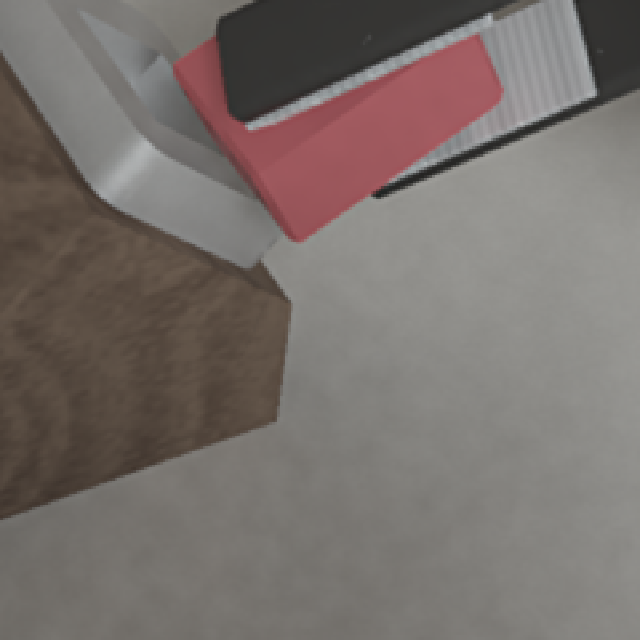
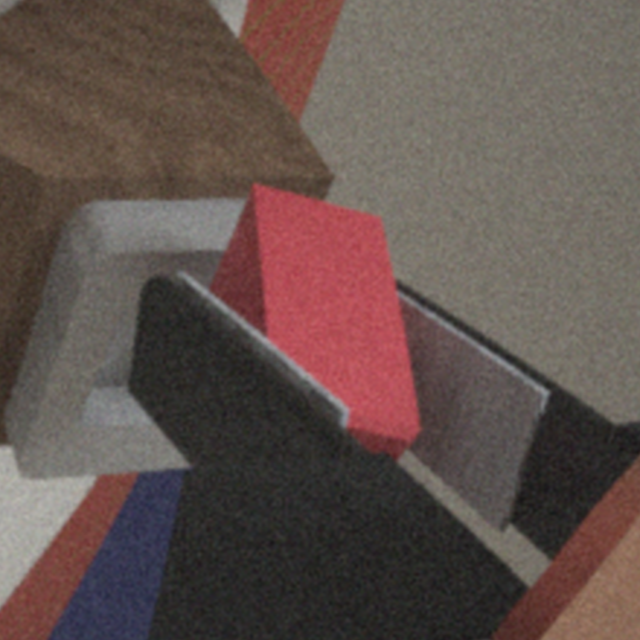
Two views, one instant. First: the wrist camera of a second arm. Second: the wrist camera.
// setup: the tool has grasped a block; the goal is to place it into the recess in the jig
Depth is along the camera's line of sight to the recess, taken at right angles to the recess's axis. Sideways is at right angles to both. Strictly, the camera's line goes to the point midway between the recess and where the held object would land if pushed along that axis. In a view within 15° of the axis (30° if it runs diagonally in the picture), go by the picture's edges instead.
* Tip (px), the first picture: (230, 157)
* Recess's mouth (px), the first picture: (159, 86)
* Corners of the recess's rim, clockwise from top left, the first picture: (74, 6), (161, 53), (245, 167), (156, 121)
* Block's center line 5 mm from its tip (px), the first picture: (275, 126)
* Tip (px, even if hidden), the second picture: (285, 263)
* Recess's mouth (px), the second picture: (164, 366)
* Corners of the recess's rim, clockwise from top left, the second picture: (124, 305), (255, 300), (196, 418), (76, 427)
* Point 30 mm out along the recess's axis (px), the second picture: (260, 634)
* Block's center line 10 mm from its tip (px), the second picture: (294, 345)
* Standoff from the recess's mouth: 0.34 cm
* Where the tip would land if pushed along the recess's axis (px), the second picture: (271, 237)
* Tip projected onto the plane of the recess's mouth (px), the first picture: (206, 183)
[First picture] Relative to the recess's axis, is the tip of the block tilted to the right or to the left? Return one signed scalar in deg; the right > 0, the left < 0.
-12.3
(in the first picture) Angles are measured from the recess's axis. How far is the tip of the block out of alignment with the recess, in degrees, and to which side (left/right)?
12.3 degrees, left
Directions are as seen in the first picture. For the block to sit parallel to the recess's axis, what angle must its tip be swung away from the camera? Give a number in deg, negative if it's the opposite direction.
16.3
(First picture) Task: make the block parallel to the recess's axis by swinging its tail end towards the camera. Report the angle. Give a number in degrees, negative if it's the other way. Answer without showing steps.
16.3
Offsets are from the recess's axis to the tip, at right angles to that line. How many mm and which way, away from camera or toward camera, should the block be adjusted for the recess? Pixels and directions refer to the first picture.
15.6 mm away from the camera.
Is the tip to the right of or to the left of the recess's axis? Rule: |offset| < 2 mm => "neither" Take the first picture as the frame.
Right
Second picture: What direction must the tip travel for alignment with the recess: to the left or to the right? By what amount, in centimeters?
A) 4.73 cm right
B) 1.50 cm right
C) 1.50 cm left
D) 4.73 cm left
C
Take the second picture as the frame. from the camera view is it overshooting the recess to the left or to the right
to the right
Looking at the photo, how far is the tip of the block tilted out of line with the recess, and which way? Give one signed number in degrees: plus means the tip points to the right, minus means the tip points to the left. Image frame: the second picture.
16.7°
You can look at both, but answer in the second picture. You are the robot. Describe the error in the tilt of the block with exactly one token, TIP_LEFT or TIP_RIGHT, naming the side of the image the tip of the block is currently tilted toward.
TIP_RIGHT
